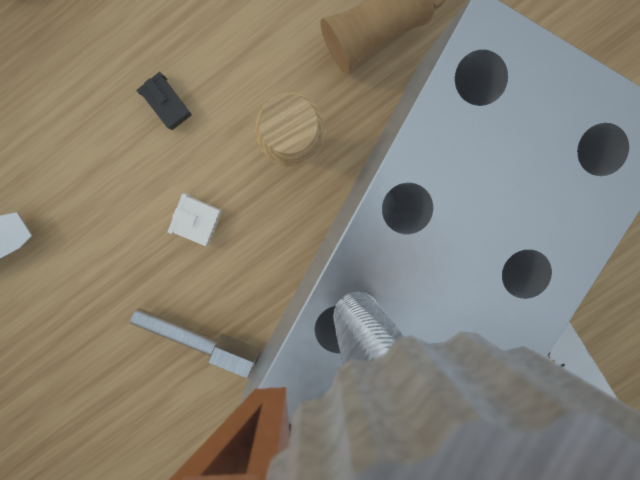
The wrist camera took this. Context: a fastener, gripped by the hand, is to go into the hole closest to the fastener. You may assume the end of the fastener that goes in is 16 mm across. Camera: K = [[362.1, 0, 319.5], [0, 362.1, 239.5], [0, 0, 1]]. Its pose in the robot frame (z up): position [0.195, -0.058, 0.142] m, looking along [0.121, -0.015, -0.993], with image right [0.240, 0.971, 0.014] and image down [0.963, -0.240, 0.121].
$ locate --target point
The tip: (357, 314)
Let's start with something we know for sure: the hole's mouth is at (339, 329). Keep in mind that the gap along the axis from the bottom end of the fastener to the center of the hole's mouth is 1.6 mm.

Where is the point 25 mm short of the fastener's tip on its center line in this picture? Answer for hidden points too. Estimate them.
(368, 339)
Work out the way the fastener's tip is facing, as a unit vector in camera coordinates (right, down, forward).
[-0.01, -0.05, 1.00]
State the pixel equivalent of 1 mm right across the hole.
3.0
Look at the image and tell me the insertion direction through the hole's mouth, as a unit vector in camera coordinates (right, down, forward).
[-0.01, -0.12, 0.99]
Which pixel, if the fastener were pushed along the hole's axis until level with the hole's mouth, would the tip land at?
(356, 313)
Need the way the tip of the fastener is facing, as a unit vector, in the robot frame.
[0.07, -0.02, -1.00]
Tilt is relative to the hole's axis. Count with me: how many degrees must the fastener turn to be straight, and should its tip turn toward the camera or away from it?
4 degrees, toward the camera.
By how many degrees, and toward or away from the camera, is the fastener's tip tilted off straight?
4 degrees, away from the camera.
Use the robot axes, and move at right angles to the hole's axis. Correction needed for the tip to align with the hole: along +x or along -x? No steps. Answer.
+x
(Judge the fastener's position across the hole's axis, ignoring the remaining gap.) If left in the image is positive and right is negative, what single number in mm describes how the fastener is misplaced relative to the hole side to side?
-7.0 mm
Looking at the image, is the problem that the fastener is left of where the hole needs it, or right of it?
It's right of it.
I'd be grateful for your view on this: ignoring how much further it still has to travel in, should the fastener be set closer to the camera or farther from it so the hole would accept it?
farther
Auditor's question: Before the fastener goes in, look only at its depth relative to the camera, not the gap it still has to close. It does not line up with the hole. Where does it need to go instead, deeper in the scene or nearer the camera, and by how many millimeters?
Deeper in the scene, 4.0 mm
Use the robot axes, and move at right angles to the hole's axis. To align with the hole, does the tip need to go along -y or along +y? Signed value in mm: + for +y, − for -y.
-6.9
